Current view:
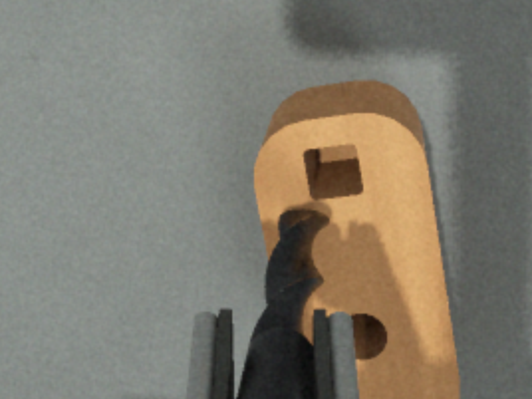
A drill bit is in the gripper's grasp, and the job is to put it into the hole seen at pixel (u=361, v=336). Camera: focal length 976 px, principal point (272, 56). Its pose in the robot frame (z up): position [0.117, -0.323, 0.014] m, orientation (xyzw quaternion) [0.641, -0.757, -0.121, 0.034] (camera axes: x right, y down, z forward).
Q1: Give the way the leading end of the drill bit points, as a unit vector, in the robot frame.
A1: [0.01, 0.01, -1.00]
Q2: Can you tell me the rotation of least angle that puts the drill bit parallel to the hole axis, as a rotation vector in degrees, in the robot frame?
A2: [0, 1, 0]
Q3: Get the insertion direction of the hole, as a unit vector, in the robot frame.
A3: [0.00, 0.00, -1.00]
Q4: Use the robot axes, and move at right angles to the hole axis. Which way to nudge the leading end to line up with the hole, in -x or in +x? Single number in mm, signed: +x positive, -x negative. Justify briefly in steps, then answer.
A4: Move right ≈ 11.7 mm, along [-0.25, -0.97, 0.00]
Move away from the camera ≈ 22.1 mm, along [-0.97, 0.25, 0.00]
x: 11.7 × -0.25 + 22.1 × -0.97 = -24.4 mm
Final answer: -24.4
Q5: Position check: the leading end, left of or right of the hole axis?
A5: left
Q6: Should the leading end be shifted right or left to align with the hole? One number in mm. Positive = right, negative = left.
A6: 11.7
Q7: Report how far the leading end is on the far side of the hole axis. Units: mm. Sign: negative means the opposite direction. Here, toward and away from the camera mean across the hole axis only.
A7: -22.1
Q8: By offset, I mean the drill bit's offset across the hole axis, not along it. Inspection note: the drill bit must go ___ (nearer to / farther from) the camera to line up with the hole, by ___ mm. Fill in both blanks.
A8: Farther from, 22.1 mm
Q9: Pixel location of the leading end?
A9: (304, 219)
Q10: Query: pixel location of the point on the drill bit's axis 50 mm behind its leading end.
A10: (276, 387)
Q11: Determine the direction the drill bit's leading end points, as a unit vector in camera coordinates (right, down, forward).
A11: [0.10, -0.24, 0.97]
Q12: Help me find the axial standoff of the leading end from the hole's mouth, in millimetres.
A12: 3.3 mm
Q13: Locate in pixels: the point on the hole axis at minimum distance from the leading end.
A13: (361, 346)
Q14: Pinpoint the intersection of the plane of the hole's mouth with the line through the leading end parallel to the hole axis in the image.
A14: (305, 212)
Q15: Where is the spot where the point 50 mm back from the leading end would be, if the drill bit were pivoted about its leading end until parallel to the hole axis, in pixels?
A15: (273, 384)
